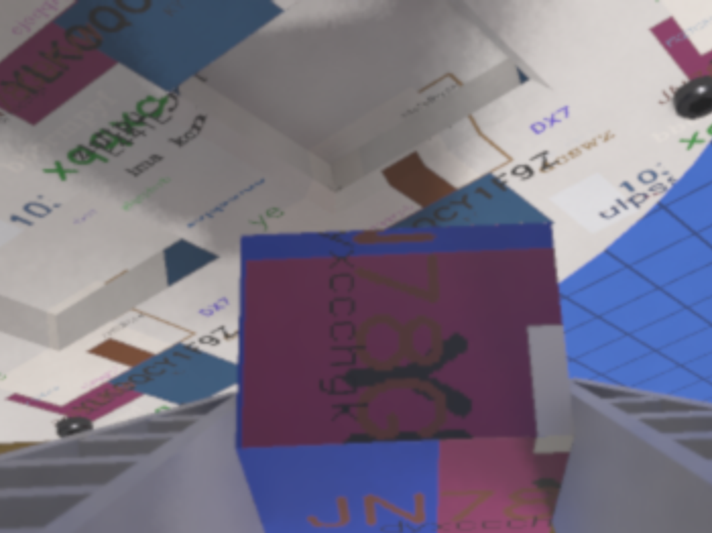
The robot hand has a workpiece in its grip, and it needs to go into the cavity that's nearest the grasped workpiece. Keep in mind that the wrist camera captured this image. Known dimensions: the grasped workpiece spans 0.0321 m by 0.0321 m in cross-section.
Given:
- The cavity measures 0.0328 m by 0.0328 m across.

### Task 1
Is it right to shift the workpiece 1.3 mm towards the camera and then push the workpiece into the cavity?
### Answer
No. That move goes the wrong way. Swing the workpiece's back end 8° right and 6° away from the camera, pivoting on its leading end. Twist it 34° counterclockwise, as seen from its back end. Move the workpiece 1.3 mm away from the camera. Then push it straight in.

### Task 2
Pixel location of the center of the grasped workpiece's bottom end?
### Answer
(399, 312)

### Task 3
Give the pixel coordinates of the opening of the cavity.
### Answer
(360, 98)

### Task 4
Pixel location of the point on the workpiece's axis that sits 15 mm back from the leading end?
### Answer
(404, 428)

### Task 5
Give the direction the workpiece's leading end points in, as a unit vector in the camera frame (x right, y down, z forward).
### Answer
[-0.03, -0.91, 0.41]

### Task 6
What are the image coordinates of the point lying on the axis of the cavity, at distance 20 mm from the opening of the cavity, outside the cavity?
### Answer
(388, 235)

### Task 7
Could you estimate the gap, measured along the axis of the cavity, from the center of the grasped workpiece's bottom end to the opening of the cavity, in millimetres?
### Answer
31.1

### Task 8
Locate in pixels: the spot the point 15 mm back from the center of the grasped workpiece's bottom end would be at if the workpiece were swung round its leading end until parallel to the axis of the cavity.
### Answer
(423, 431)

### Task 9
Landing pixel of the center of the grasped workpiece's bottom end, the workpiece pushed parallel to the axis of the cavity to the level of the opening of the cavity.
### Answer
(354, 92)
